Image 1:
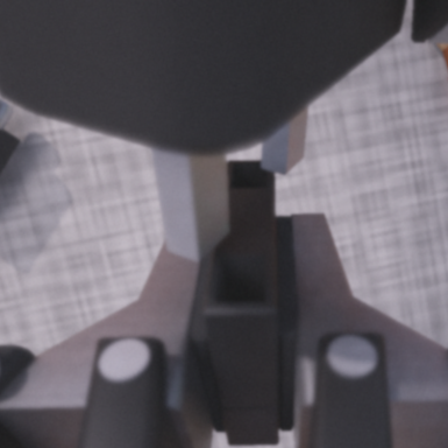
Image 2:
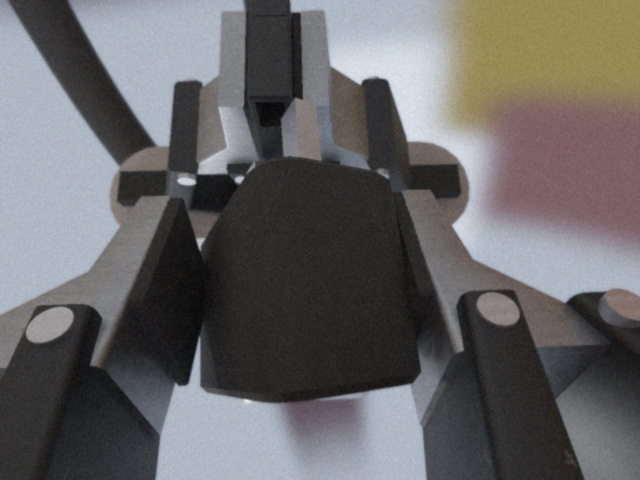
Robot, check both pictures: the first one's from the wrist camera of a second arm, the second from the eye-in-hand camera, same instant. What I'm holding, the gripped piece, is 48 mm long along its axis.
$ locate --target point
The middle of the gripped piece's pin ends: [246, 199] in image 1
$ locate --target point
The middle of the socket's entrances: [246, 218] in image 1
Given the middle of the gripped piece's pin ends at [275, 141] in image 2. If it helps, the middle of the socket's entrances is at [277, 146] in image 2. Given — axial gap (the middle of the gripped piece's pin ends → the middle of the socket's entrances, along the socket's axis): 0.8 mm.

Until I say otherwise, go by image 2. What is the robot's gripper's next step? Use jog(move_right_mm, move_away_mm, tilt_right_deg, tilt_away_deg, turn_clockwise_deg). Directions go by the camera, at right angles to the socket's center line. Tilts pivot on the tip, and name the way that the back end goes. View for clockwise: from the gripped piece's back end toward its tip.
jog(0.3, 3.1, -3, 1, -26)
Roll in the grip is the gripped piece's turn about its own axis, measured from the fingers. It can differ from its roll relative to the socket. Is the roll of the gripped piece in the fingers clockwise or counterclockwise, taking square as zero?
clockwise
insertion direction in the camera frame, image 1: [0.01, 0.73, 0.68]
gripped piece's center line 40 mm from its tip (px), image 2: [289, 341]
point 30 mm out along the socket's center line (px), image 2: [277, 285]
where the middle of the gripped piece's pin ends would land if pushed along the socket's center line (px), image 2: [275, 138]
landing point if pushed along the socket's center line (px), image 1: [247, 204]
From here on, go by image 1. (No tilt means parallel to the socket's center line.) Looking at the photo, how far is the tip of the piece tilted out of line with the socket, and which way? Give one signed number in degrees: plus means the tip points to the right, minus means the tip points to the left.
-3°
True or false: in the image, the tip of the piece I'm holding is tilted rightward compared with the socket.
False
